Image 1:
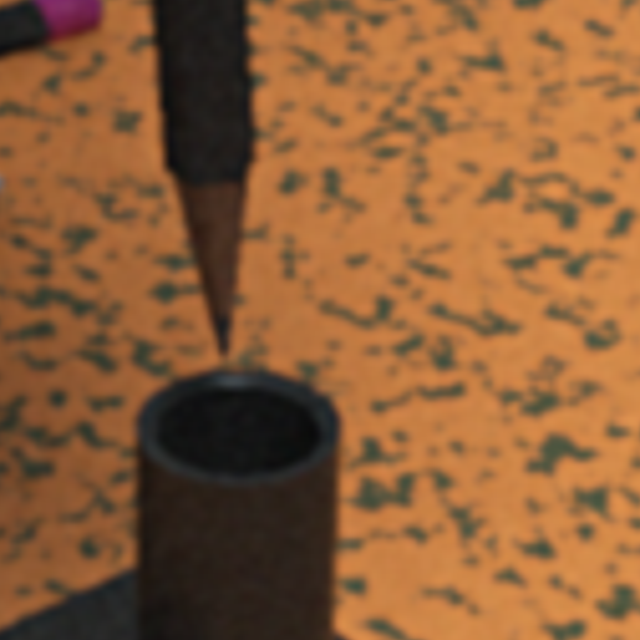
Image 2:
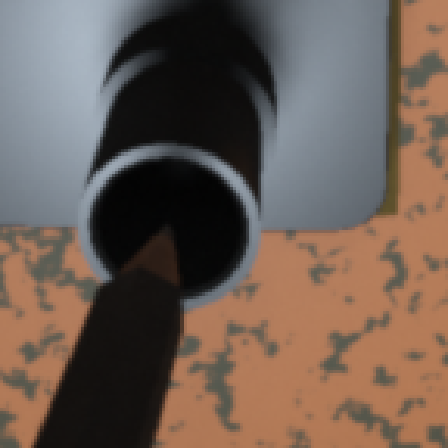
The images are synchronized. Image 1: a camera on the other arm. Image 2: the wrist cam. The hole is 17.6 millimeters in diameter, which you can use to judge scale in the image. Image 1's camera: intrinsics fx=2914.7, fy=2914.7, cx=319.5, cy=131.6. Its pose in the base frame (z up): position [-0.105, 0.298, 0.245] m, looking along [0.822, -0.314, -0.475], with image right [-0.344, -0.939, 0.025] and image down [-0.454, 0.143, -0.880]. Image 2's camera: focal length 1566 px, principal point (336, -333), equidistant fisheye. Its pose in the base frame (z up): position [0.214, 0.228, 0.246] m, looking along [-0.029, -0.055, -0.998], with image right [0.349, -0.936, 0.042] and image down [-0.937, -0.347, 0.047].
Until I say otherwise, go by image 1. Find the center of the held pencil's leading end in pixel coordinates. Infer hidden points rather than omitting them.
(224, 356)
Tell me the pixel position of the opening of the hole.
(238, 424)
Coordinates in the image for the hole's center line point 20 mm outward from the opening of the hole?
(241, 262)
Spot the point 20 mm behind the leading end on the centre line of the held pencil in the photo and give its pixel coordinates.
(212, 192)
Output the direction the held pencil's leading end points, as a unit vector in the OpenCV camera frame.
[0.04, 0.88, 0.48]
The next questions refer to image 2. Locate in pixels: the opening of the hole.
(168, 229)
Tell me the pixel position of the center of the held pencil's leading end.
(167, 229)
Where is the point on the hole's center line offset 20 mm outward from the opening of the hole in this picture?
(158, 301)
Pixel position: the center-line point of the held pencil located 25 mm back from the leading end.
(139, 315)
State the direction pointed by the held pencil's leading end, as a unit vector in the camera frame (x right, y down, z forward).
[0.01, 0.00, 1.00]
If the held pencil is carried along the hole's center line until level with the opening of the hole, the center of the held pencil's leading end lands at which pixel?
(171, 207)
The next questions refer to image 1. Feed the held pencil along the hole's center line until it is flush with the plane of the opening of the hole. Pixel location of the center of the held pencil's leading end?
(223, 410)
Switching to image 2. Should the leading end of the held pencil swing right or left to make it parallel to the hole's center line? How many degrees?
left, 3°
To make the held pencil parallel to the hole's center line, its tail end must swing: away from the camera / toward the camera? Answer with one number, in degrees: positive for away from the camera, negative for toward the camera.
2
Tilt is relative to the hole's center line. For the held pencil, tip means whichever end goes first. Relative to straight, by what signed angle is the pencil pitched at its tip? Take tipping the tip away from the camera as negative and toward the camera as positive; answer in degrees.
-2°
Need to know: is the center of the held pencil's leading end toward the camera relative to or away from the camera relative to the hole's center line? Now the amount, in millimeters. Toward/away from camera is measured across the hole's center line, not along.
toward, 3.0 mm
